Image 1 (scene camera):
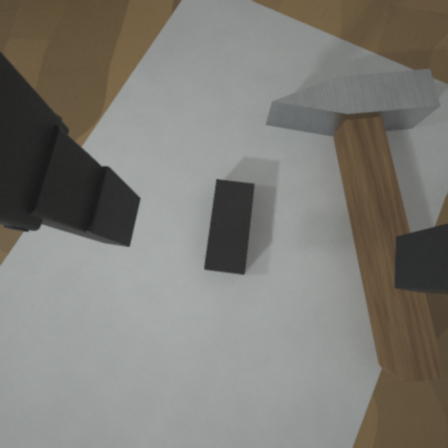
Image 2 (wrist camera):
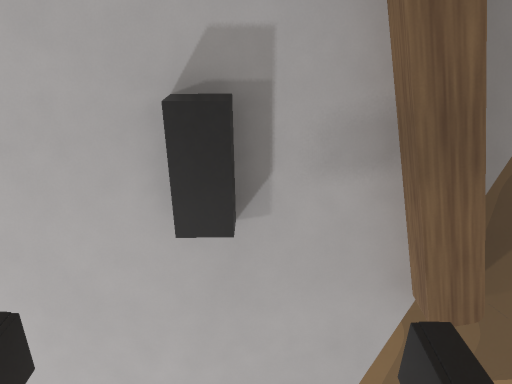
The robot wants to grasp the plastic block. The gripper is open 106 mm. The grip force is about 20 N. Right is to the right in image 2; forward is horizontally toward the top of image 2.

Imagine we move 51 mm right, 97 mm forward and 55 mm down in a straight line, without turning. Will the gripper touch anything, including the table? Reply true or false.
false
